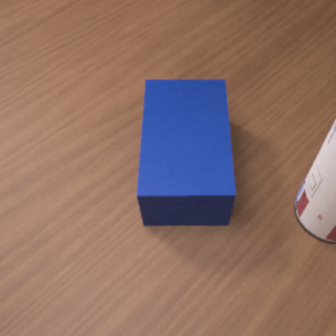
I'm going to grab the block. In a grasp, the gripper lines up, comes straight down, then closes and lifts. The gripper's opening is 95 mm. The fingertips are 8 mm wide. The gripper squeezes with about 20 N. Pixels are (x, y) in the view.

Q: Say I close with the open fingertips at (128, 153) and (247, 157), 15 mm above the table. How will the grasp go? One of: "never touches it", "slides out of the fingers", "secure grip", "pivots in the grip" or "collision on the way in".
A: secure grip
